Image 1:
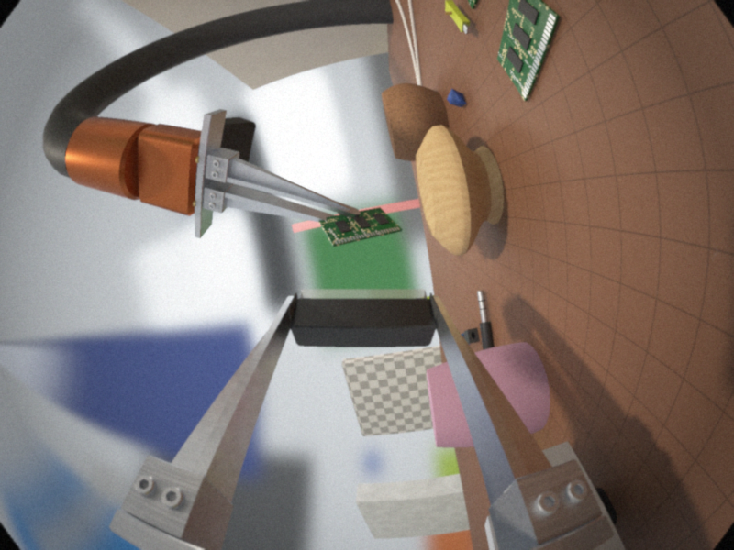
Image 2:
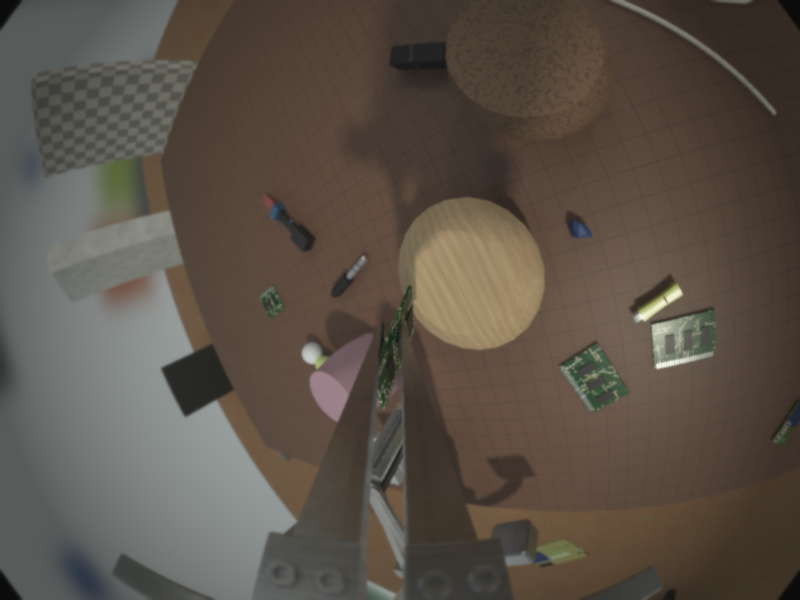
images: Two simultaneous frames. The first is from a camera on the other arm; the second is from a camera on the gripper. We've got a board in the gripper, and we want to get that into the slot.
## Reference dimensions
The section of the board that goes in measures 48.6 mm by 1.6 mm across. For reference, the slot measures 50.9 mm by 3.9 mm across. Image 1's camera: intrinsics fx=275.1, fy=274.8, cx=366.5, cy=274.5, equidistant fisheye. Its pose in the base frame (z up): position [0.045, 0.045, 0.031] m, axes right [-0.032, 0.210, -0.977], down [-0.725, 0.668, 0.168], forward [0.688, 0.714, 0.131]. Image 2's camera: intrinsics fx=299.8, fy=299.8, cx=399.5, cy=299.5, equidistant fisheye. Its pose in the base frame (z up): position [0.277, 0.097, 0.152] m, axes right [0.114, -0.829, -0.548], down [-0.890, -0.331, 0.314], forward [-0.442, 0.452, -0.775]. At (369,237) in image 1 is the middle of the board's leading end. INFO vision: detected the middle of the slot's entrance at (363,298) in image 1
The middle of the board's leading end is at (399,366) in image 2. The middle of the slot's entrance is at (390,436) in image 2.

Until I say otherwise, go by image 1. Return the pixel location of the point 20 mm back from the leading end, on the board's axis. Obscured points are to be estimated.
(357,222)
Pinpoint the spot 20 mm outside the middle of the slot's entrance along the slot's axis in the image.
(363,270)
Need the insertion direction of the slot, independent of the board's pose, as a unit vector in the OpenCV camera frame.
[0.00, 0.69, -0.72]
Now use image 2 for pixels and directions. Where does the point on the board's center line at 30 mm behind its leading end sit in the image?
(393,329)
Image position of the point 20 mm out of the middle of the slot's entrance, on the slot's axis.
(392,413)
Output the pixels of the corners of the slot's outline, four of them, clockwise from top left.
(402,409), (408,410), (375,468), (369,465)
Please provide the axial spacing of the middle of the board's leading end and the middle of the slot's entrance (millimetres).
51.0 mm
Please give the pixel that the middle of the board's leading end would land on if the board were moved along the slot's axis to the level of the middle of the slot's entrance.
(392,432)
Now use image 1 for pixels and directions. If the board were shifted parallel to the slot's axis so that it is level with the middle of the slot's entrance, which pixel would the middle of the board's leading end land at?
(370,298)
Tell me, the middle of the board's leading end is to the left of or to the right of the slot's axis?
right
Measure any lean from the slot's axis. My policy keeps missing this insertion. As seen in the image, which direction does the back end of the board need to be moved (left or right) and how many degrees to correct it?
Right, 24 degrees
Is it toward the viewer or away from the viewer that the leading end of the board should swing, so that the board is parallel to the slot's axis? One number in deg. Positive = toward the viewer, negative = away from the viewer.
-1
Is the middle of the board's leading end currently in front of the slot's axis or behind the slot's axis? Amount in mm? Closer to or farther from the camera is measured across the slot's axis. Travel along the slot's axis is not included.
behind, 0.2 mm
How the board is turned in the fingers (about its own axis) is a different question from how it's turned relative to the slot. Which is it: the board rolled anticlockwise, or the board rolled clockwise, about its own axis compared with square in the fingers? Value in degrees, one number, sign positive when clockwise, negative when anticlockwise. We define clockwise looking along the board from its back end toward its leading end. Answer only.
18
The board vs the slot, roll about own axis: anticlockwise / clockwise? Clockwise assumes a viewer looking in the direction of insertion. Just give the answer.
anticlockwise
